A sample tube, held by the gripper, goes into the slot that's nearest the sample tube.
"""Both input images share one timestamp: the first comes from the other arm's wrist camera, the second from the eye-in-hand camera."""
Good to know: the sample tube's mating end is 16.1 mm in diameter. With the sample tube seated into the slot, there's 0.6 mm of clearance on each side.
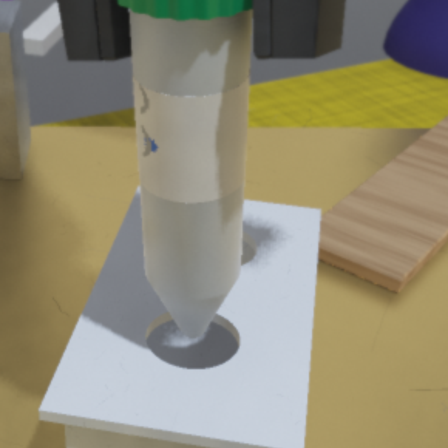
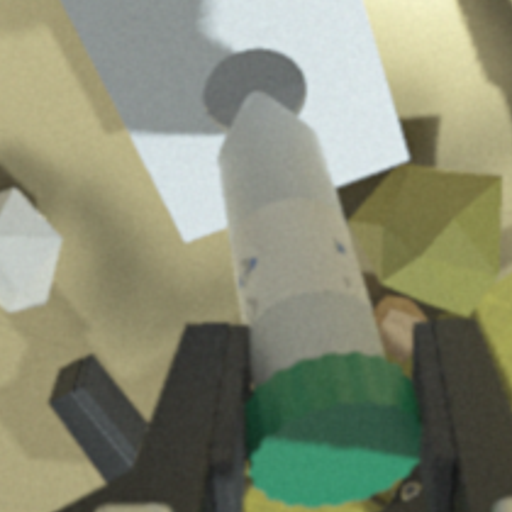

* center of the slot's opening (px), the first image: (193, 337)
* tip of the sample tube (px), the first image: (193, 330)
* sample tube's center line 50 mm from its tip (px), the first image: (191, 67)
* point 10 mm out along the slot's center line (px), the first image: (196, 293)
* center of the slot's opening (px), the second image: (255, 95)
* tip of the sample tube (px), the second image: (257, 101)
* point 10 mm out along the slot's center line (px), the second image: (265, 127)
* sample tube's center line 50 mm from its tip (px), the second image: (311, 337)
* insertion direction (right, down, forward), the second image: [-0.23, -0.56, 0.79]
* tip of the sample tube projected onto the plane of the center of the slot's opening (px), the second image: (255, 96)
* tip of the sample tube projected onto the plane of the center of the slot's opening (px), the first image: (192, 338)
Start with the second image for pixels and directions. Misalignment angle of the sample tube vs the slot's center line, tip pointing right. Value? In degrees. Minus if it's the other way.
2
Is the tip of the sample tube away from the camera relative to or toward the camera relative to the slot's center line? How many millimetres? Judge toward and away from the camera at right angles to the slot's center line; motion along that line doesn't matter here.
away, 0.2 mm
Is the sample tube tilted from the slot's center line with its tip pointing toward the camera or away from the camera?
toward
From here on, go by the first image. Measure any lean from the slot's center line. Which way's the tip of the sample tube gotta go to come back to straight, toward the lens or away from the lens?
Toward
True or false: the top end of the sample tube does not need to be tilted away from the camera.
False
